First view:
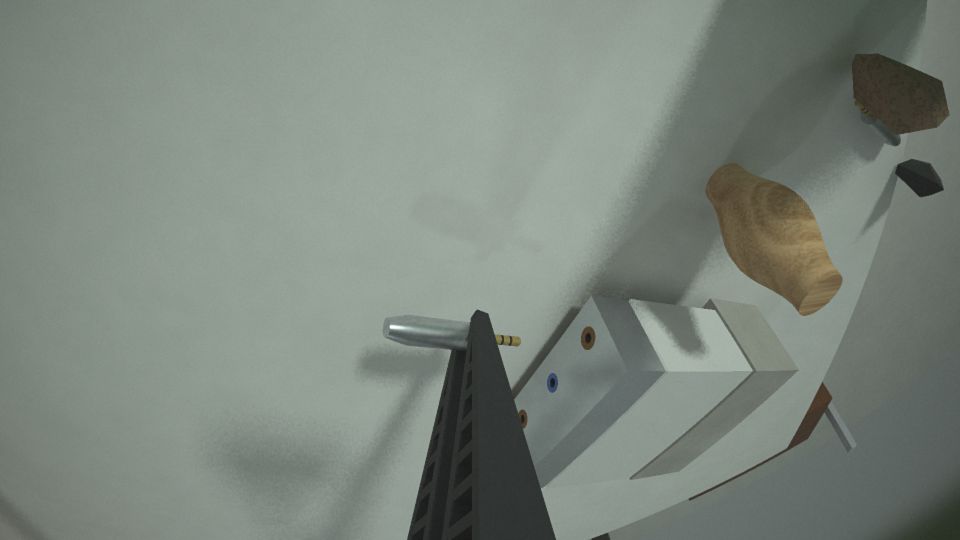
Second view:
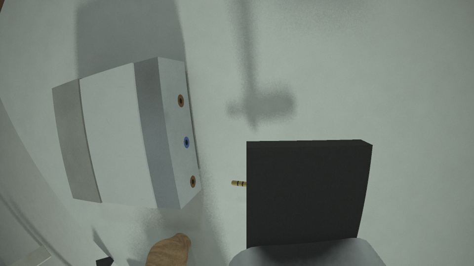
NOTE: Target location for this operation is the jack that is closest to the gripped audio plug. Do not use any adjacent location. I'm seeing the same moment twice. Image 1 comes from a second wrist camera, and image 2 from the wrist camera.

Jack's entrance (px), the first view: (588, 338)
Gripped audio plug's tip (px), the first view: (519, 341)
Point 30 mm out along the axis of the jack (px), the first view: (521, 333)
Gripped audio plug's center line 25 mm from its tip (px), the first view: (457, 335)
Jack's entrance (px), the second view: (192, 181)
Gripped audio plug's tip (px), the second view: (231, 182)
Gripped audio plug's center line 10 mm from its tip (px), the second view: (245, 184)
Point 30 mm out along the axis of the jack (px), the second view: (230, 181)
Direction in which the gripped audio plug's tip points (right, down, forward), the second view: [-0.95, -0.05, 0.32]
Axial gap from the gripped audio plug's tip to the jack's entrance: 31.9 mm
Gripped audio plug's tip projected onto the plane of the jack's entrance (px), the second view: (190, 182)
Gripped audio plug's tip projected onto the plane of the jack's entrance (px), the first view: (590, 346)
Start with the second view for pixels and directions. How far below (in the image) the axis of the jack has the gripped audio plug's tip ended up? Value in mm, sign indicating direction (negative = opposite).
0.7
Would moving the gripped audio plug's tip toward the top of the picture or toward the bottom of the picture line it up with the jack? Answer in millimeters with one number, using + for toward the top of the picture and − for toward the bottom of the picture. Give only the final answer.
0.7
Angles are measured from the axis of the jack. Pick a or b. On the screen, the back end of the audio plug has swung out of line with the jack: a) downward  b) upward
a
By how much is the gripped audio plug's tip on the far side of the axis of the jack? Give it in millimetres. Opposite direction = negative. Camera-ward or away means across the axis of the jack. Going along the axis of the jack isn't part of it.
-3.6
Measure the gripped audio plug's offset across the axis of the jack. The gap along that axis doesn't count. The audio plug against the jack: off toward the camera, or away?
toward the camera
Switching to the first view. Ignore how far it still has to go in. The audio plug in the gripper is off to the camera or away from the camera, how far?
To the camera, 2.0 mm.
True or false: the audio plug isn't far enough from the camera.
True
